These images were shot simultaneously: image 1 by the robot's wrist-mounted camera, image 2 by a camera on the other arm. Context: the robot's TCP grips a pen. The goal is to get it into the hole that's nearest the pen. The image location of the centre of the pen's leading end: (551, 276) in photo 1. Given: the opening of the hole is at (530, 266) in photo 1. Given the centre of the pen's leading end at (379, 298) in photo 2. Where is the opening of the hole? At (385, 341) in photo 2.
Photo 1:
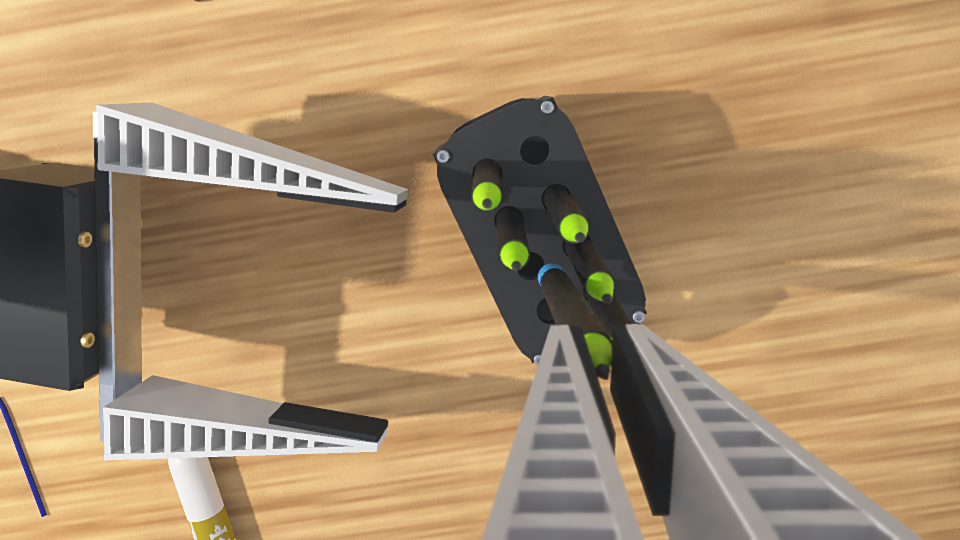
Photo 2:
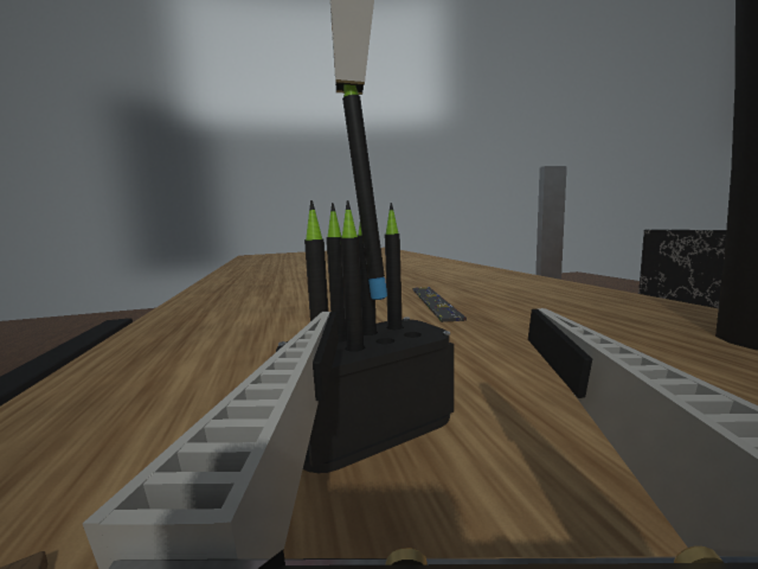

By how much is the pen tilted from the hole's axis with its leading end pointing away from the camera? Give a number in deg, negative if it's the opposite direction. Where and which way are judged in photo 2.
1
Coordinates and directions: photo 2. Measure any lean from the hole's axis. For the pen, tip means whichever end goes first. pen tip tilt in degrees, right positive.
6
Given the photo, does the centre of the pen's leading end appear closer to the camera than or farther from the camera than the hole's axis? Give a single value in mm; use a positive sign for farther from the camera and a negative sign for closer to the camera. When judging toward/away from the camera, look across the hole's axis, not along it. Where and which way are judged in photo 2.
5.4
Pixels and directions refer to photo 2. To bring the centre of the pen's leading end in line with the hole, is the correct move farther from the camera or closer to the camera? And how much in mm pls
5.4 mm closer
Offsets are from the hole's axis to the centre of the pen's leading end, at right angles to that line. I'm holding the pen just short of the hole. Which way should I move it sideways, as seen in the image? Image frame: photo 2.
Right.
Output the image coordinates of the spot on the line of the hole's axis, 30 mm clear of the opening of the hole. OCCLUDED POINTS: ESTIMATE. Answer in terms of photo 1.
(535, 288)
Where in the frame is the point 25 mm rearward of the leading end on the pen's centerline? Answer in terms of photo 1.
(558, 289)
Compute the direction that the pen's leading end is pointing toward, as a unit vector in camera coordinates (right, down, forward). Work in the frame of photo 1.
[0.01, -0.14, 0.99]
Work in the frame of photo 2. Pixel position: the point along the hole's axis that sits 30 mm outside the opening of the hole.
(383, 284)
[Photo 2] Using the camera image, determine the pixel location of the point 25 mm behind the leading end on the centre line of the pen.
(372, 251)
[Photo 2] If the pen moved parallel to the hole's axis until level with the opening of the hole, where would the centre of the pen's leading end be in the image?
(381, 337)
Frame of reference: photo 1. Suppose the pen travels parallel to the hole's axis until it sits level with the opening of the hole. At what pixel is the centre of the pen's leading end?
(546, 261)
